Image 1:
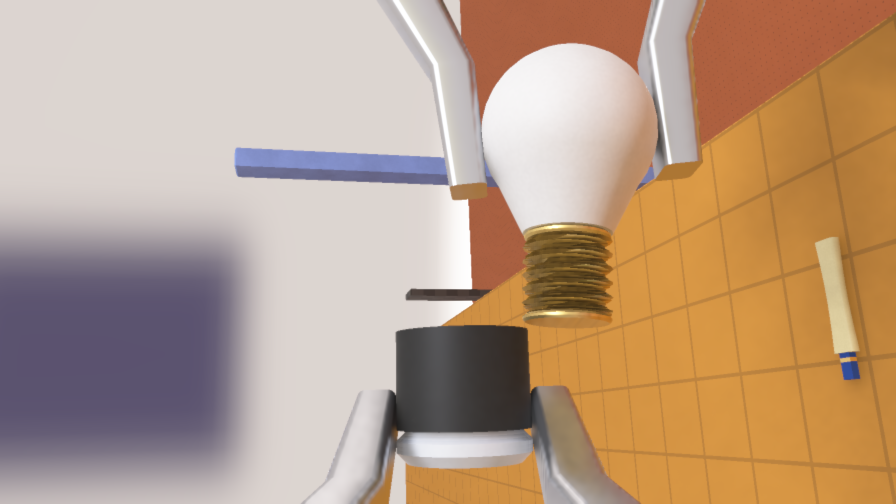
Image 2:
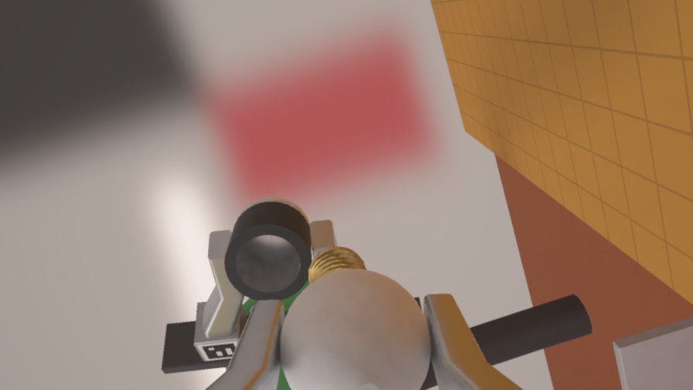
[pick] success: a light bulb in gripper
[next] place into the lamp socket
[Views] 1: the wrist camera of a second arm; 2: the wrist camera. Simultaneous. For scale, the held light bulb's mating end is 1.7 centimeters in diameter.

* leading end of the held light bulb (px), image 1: (567, 323)
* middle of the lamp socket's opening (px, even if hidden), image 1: (461, 331)
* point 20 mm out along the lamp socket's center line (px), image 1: (458, 229)
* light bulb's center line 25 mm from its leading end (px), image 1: (567, 193)
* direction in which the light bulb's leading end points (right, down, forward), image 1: [-0.04, 0.97, -0.23]
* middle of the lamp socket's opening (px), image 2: (268, 264)
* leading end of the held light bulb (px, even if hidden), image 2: (336, 271)
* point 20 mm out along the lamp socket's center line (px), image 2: (263, 301)
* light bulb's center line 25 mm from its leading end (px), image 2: (347, 316)
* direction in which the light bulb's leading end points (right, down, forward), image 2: [-0.12, -0.30, 0.95]
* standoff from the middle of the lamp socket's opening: 1 mm
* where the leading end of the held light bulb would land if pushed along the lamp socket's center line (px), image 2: (336, 270)
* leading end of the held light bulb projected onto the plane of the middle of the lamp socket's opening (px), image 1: (567, 326)

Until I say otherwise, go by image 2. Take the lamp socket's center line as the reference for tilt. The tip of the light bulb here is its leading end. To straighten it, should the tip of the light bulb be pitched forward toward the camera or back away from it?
The tip should be pitched forward toward the camera.

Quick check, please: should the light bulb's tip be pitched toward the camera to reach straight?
Yes

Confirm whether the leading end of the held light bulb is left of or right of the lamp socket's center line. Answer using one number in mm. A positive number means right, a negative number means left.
20

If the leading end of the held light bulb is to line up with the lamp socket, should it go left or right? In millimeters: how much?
20 mm left

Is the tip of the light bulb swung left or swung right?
It's swung left.

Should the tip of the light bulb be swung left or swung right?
It should be swung right.

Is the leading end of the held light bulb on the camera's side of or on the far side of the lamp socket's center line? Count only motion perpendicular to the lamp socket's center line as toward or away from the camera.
far side

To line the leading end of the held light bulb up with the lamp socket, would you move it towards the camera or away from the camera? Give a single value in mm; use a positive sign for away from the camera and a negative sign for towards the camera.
-2

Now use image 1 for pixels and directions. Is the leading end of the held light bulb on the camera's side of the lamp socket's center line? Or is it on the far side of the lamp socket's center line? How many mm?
3 mm to the camera's side
